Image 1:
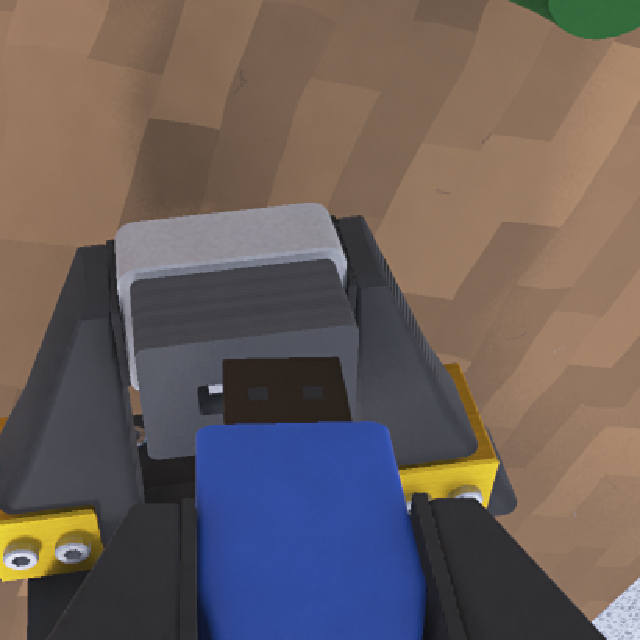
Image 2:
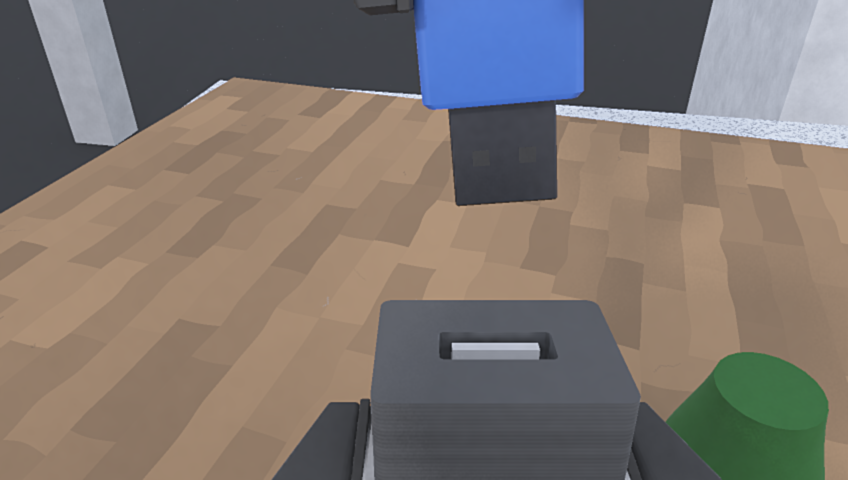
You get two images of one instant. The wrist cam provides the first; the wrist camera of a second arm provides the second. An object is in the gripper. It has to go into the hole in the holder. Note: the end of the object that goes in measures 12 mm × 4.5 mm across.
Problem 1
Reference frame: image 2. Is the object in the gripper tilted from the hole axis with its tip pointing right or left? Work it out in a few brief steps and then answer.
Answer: Tip at [505, 197]
20 mm back along its center line: [496, 24]
If it were straight, that would be at [515, 24]
The difference has a component of 18.9 px left
At about 9.3 px/mm, that's 18.9 / 9.3 = 2.0 mm
Its rear end leans asin(2.0 / 20) = 6° that way, so its tip points right
=> Right
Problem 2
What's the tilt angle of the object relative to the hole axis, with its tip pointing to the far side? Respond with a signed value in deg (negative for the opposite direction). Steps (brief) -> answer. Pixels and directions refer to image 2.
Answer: If it were straight, the object would be seen about 68° from end-on
It's seen about 71° from end-on
Its rear end leans 71 - 68 = 3° to the far side, so its tip points to the near side
=> -3
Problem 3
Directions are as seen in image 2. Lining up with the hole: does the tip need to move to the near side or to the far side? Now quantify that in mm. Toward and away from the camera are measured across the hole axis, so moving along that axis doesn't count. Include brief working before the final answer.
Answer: Image 2: tip at [505, 197], hole at [496, 345]
Image 1: tip at [280, 373], hole at [249, 395]
Let g be the gap along the axis, d the offset away from image 2's camera, and s the offset to the right in image 2
s ≈ -0.1 mm
In image 2 it looks 17.7 mm out along the axis: 0.82 g + 0.58 d = 17.7
In image 1 it looks -1.5 mm out along the axis: 0.71 g - 0.68 d + 0.18 s = -1.5
Solving: g = 11.5 mm, d = 14.2 mm
=> 14.2 mm to the near side
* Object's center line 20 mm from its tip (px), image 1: [298, 522]
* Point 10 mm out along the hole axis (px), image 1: [262, 457]
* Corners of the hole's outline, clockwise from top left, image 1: [196, 386], [301, 373], [301, 403], [199, 416]
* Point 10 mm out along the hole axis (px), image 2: [501, 264]
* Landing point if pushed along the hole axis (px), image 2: [500, 280]
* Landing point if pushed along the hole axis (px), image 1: [262, 303]
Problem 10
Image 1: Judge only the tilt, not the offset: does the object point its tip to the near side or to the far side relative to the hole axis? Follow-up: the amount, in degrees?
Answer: 5 deg to the far side
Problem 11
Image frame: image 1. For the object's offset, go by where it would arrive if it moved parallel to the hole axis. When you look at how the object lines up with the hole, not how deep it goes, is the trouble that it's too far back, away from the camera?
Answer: No
